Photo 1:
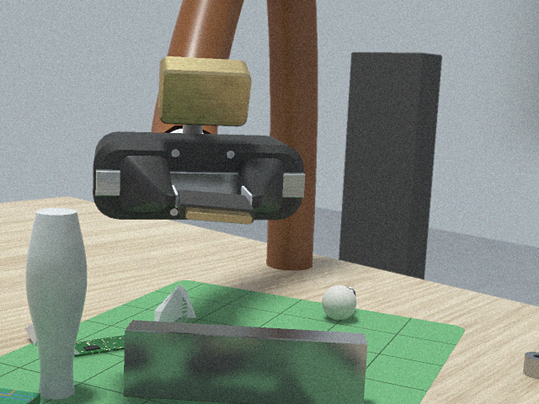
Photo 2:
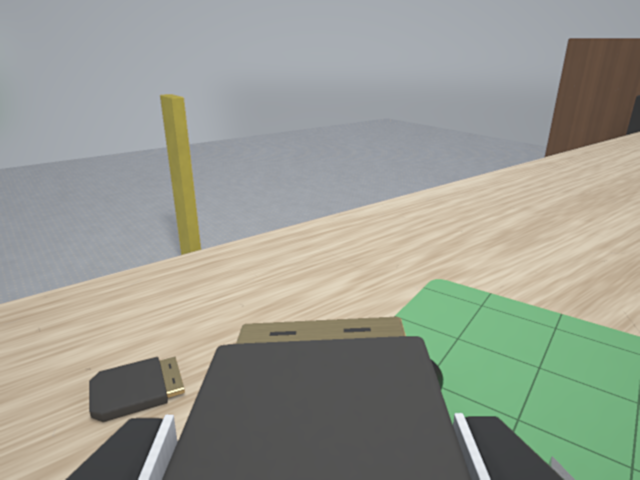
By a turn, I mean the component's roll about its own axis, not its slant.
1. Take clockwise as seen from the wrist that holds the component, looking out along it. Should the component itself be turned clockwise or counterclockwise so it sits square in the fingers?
Clockwise

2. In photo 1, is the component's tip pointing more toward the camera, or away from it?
Toward
